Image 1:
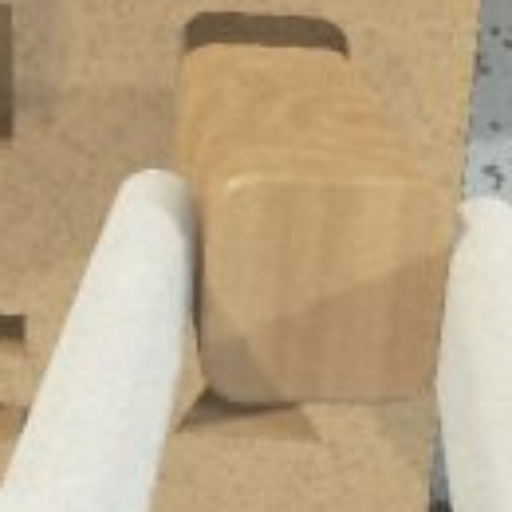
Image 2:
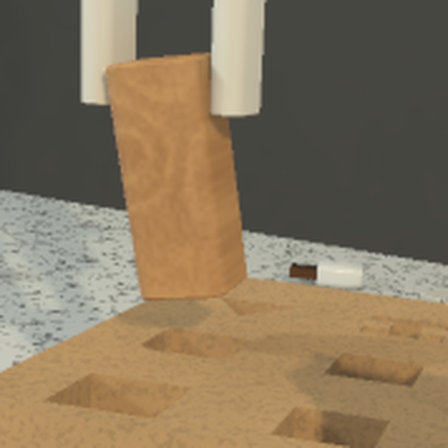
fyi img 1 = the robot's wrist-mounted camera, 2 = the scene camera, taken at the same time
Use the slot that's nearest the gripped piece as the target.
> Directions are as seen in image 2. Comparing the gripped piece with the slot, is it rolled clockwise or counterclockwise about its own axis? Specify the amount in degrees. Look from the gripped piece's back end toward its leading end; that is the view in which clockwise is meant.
2° clockwise

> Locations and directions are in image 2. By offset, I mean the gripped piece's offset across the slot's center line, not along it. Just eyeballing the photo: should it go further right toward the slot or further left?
It should go further right.

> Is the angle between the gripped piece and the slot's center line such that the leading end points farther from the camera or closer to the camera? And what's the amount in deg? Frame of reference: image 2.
2° farther

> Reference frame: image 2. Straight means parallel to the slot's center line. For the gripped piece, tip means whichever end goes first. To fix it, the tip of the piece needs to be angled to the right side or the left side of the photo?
It needs to be angled to the left side.

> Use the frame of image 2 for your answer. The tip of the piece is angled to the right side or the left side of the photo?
It is angled to the right side.

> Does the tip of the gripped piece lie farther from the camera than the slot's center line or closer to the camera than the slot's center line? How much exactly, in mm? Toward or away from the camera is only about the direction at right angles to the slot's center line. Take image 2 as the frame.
0.2 mm farther

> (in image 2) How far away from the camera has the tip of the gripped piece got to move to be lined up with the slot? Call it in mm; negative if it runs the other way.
-0.2

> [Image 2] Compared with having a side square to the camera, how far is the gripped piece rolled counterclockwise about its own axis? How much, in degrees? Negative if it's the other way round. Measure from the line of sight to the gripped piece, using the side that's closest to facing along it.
-22
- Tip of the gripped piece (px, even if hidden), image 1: (263, 131)
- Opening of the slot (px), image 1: (261, 95)
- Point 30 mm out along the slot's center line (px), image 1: (238, 203)
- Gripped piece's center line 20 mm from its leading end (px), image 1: (287, 192)
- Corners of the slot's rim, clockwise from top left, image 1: (180, 8), (351, 19), (340, 179), (175, 168)
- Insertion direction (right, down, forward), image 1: [0.01, -0.28, 0.96]
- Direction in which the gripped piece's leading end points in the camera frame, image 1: [-0.17, -0.21, 0.96]
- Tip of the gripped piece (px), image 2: (195, 287)
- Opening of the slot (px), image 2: (197, 343)
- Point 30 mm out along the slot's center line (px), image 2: (205, 194)
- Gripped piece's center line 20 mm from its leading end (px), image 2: (181, 187)
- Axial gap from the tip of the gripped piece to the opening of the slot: 11.3 mm
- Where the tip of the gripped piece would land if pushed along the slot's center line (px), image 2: (192, 342)
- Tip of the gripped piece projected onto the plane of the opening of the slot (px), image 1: (270, 95)
